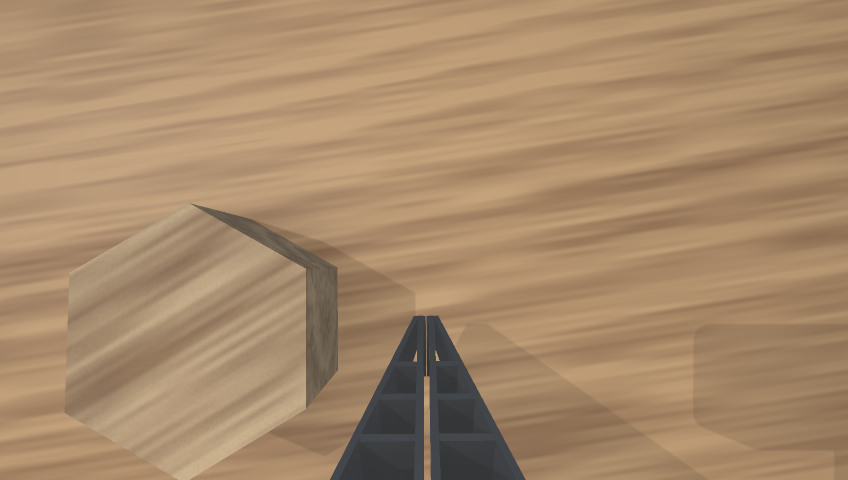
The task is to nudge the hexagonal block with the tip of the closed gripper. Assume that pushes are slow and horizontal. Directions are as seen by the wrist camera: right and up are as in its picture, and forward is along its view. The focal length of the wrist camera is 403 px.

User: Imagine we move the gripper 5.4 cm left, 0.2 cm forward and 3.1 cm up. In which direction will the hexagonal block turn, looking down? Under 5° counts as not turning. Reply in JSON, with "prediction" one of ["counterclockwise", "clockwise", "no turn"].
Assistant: {"prediction": "counterclockwise"}

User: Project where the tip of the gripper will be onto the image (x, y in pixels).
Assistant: (266, 236)

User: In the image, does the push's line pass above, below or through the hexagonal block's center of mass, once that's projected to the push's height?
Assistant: Above it

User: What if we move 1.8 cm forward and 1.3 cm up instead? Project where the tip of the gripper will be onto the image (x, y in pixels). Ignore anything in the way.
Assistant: (426, 284)

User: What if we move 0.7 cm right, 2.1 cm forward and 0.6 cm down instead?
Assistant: (443, 333)

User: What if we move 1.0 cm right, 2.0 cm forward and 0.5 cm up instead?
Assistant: (452, 305)
